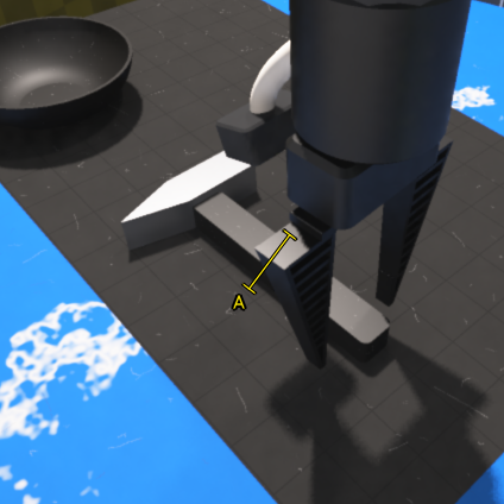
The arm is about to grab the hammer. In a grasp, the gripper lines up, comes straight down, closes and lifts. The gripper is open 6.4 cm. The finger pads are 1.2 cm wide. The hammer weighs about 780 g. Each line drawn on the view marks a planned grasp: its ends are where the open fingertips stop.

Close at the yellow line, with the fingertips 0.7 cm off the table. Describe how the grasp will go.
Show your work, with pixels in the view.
Open fingertips: (249, 288) and (289, 234)
Way in: clear.
The fingers overlap it by 1.6 cm from their tips.
Width at the pads: 3.2 cm
Once gripped, the pads press on it about 15° from head-on.
Weight: about 780 g
Center of mass: (207, 200), 8.2 cm horizontally from the middle of where it's gripped
That's more twist than the pads can resist.
Answer: It swings in the fingers, since they grip too far from its center of mass.
